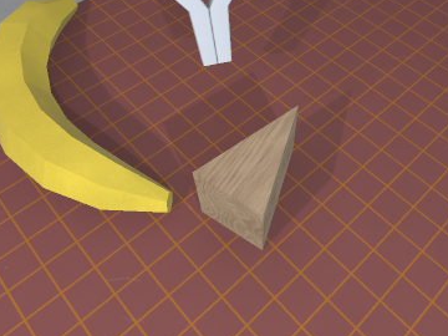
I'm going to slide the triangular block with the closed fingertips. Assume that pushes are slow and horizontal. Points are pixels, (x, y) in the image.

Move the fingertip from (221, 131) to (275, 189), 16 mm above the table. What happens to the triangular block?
It slides, and turns clockwise by about 35° (seen from above).
